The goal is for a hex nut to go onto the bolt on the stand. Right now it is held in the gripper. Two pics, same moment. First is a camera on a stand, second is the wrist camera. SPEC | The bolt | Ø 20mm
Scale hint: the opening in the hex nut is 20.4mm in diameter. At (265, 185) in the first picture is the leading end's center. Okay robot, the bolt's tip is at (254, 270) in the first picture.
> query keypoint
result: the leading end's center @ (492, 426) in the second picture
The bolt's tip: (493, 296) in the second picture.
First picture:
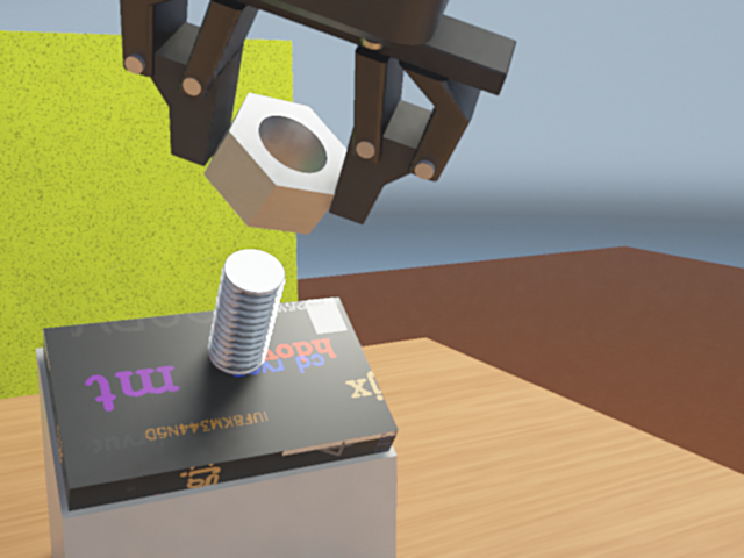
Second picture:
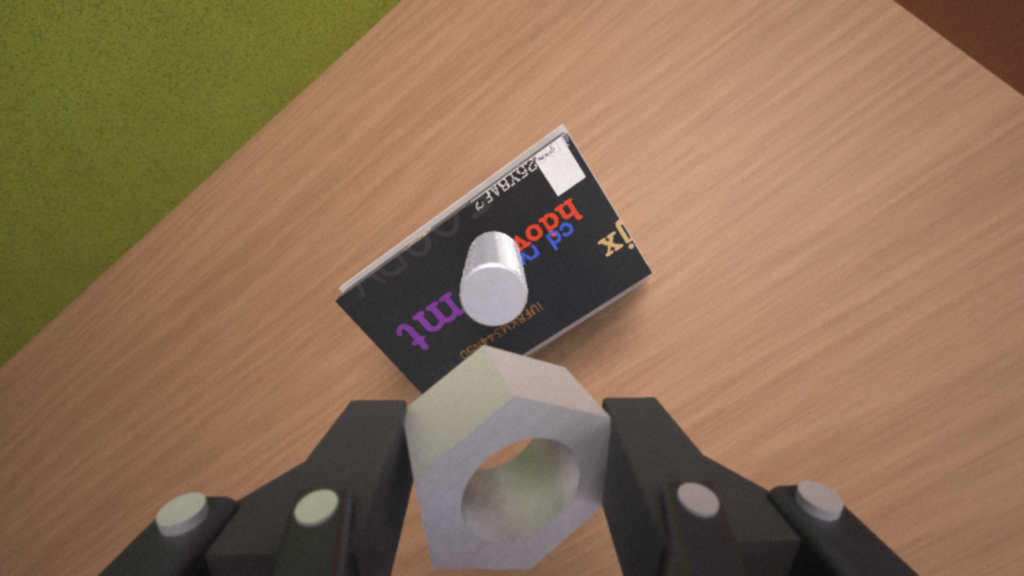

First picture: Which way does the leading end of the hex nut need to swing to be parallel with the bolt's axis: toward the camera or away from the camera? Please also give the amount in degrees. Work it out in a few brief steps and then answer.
Leading end at (265, 185)
10 mm back along its center line: (281, 161)
If it were straight, that would be at (271, 156)
The difference has a component of 1.0 px toward the camera
At about 2.24 px/mm, that's 1.0 / 2.24 = 0.4 mm
Its back end leans asin(0.4 / 10) = 2° that way, so its leading end points away from the camera
Answer: toward, 2°
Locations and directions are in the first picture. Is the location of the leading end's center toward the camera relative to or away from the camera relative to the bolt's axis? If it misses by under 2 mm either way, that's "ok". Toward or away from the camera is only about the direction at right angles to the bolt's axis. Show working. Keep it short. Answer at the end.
The first picture: leading end at (265, 185), bolt at (254, 270)
The second picture: leading end at (492, 426), bolt at (493, 296)
Let g be the gap along the axis, d the offset away from the first picture's camera, and s the offset to the right in the first picture
s ≈ -2.3 mm
In the first picture it looks 23.3 mm out along the axis: 0.72 g + 0.69 d = 23.3
In the second picture it looks 25.6 mm out along the axis: 0.37 g - 0.91 d - 0.2 s = 25.6
Solving: g = 42.3 mm, d = -10.4 mm
Answer: toward
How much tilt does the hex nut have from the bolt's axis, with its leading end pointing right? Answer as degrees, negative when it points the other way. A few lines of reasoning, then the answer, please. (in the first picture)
Leading end at (265, 185)
10 mm back along its center line: (281, 161)
If it were straight, that would be at (271, 156)
The difference has a component of 11.1 px right
At about 3.78 px/mm, that's 11.1 / 3.78 = 2.9 mm
Its back end leans asin(2.9 / 10) = 17° that way, so its leading end points left
Answer: -17
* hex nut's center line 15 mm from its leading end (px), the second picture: (518, 482)
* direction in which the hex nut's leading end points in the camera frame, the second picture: [-0.33, -0.32, 0.89]
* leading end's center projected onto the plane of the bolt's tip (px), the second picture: (493, 330)
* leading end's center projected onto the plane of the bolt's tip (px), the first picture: (242, 291)
